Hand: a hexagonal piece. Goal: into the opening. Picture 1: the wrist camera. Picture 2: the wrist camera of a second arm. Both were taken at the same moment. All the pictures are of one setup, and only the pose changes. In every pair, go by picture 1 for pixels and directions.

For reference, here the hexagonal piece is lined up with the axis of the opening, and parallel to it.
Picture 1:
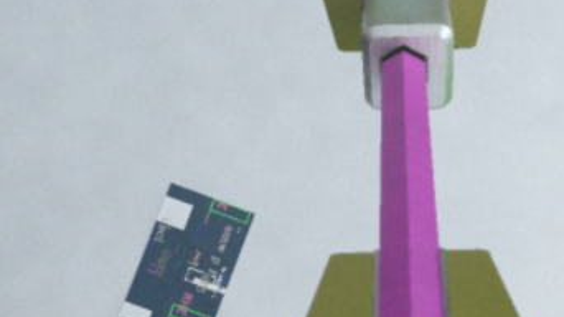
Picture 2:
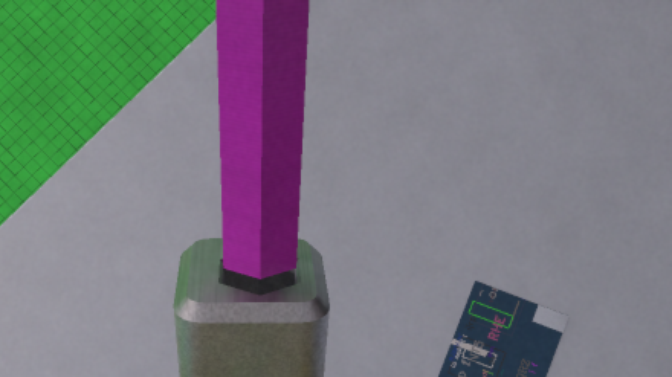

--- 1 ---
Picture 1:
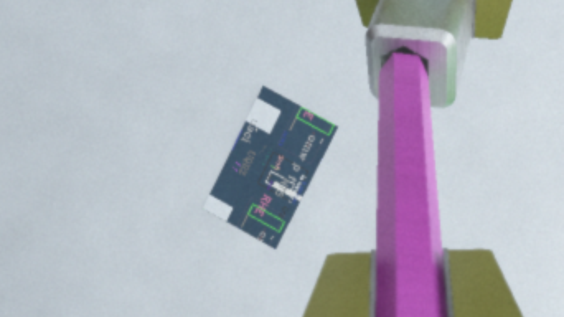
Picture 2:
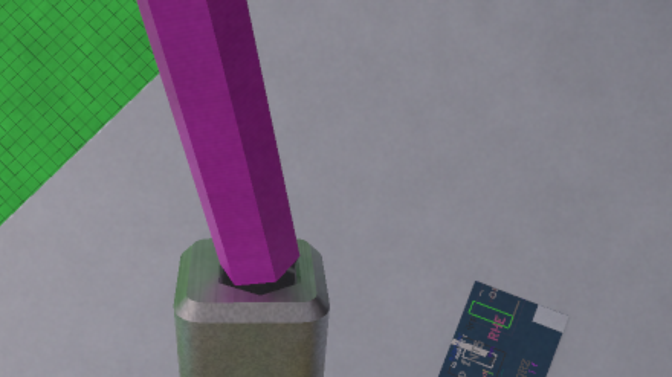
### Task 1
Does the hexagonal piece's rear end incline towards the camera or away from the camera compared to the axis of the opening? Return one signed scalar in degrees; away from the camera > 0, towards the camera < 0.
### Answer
-12
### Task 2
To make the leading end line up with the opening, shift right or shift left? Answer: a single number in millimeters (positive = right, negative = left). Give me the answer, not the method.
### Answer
0
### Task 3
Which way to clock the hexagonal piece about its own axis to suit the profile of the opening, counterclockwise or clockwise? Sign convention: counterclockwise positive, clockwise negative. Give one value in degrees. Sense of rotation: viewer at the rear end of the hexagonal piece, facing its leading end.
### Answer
-22
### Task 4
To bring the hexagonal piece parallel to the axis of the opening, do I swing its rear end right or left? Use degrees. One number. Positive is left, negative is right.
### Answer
9
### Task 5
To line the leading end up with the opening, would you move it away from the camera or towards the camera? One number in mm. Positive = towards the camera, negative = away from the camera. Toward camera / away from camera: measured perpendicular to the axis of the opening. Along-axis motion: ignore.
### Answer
0
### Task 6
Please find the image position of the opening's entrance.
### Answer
(404, 69)

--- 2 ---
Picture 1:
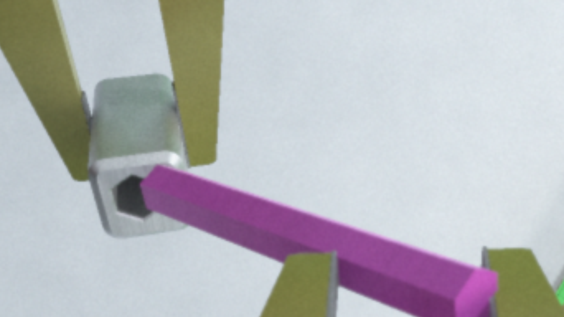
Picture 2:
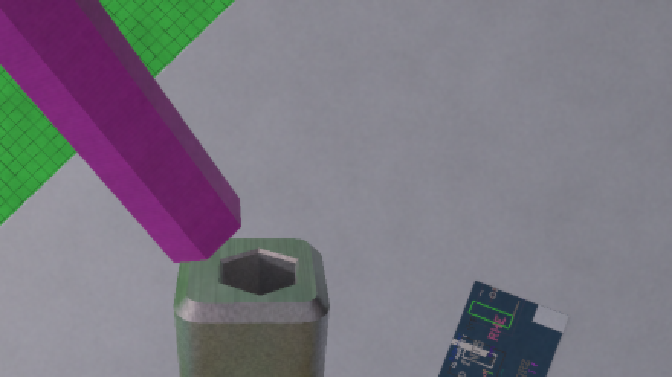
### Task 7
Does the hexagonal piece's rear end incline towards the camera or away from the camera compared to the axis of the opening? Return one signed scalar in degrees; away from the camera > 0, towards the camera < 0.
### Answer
-16
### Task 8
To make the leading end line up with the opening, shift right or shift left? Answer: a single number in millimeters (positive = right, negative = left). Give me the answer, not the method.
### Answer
-6
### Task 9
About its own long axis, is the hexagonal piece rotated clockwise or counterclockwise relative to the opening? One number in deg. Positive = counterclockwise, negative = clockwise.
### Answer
0
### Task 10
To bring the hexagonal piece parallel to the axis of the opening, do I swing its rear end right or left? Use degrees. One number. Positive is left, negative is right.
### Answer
29
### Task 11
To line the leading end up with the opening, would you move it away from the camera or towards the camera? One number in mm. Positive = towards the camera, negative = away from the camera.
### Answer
-8
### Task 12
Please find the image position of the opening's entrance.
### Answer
(137, 198)

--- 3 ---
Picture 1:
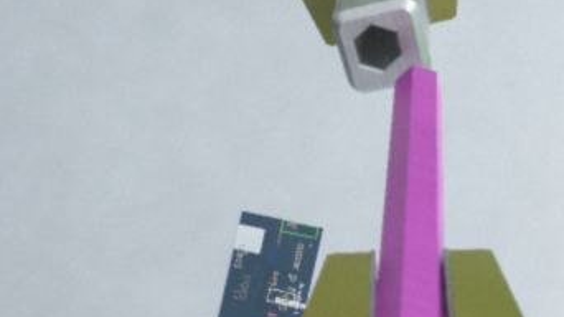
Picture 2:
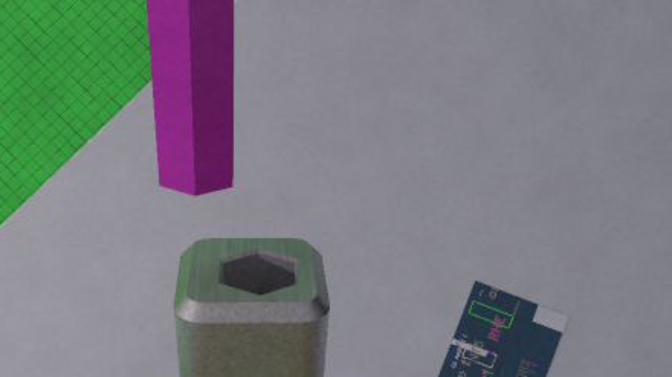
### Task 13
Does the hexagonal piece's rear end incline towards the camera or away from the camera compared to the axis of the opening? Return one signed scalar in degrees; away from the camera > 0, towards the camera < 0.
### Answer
-2
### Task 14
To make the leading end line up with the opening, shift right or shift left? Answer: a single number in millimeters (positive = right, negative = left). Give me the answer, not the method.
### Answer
-10
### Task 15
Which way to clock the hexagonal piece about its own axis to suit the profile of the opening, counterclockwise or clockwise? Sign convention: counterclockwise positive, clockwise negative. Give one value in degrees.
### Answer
0
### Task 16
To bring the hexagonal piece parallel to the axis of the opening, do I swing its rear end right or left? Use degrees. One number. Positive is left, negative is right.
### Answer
-2
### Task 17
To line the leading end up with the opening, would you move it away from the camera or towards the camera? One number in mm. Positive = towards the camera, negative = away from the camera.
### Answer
4
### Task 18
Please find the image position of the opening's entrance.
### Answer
(377, 49)

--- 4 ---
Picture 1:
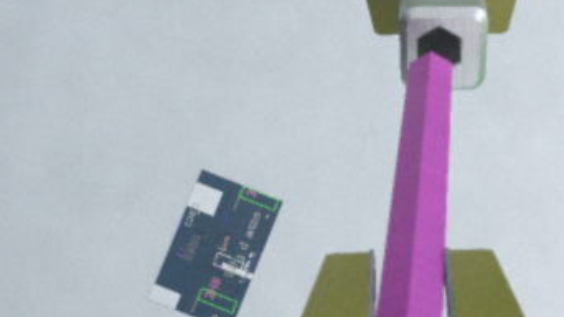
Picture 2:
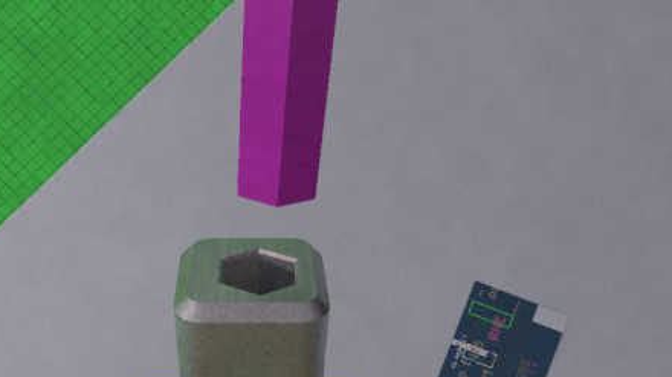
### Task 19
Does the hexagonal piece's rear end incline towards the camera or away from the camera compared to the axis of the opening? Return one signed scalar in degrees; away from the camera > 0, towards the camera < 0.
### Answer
0
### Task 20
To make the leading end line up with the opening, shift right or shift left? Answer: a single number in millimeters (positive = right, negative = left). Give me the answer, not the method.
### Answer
2
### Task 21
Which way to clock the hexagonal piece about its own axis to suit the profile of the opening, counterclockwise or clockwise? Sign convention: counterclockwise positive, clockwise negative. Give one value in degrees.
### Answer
0
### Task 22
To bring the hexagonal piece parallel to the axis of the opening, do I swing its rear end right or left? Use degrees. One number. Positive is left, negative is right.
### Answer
-3
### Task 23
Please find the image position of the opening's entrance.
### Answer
(438, 51)
